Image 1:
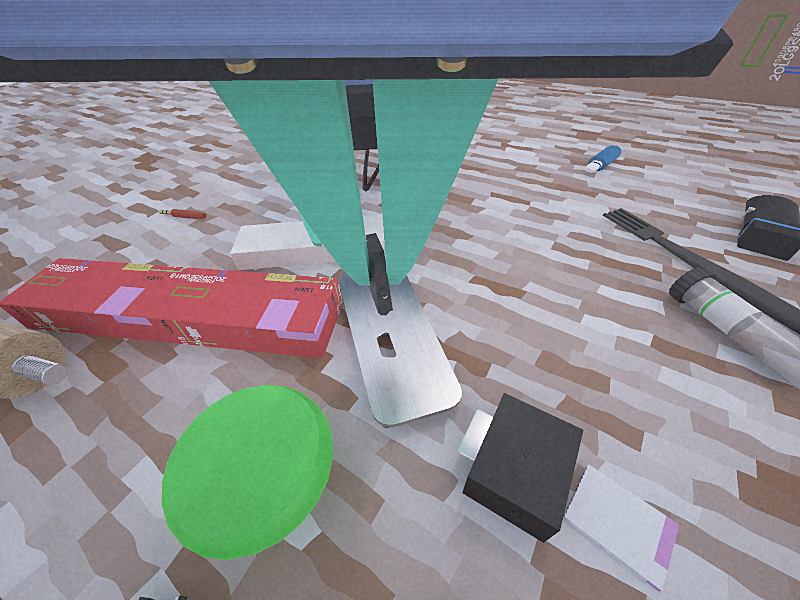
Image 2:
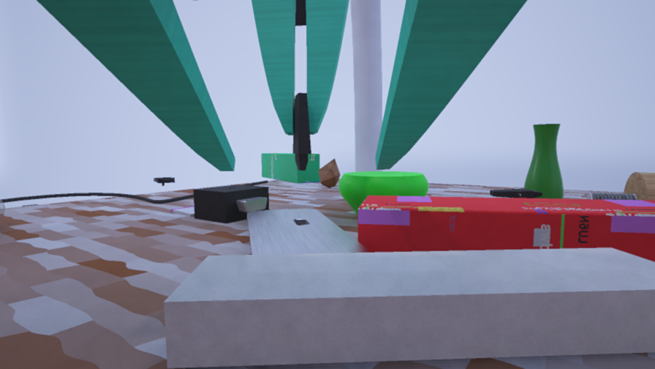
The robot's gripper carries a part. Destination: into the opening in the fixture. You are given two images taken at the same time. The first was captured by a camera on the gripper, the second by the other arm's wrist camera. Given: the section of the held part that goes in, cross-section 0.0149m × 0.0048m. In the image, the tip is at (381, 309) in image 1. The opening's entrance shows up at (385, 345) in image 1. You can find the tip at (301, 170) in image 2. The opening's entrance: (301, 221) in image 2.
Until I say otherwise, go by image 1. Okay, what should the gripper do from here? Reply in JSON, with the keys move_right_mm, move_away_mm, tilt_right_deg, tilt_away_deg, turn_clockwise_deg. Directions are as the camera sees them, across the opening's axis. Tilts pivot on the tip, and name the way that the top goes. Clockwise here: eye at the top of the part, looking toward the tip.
{"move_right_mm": 0.5, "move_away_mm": -0.2, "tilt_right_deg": 0, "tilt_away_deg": 0, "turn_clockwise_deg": 0}
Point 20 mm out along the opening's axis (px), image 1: (383, 319)
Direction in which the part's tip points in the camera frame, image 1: [0.03, 0.71, 0.70]
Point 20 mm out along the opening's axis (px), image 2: (301, 182)
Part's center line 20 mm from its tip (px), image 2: (301, 130)
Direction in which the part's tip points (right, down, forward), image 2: [0.01, 0.99, 0.11]
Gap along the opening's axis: 26.4 mm
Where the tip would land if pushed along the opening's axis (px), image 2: (302, 221)
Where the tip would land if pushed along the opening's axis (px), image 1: (384, 344)
